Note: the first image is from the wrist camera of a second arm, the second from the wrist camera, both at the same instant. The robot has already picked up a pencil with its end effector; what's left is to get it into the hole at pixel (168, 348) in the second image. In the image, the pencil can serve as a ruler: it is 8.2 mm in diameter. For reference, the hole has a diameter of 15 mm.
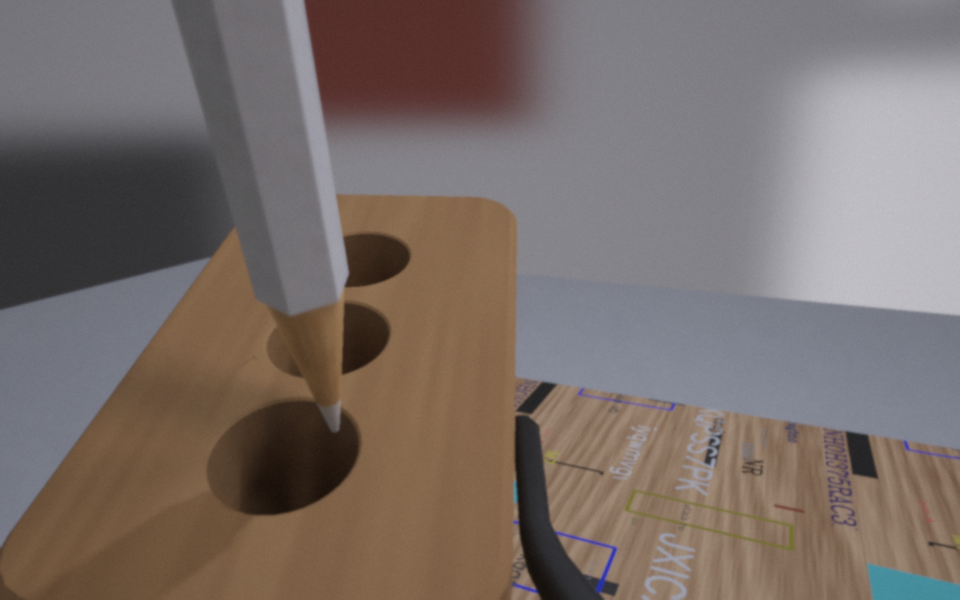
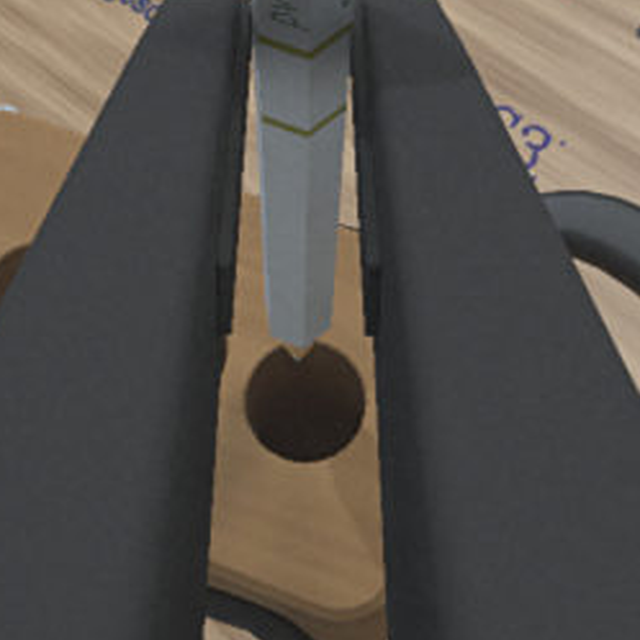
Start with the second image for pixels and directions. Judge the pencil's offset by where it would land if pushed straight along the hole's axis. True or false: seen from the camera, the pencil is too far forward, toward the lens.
True
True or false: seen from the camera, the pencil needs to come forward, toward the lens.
False
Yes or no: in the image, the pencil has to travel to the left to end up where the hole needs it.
Yes
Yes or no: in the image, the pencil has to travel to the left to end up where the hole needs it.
Yes
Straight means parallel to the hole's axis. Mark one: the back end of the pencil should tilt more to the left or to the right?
left
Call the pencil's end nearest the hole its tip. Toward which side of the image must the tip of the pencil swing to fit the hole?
Right
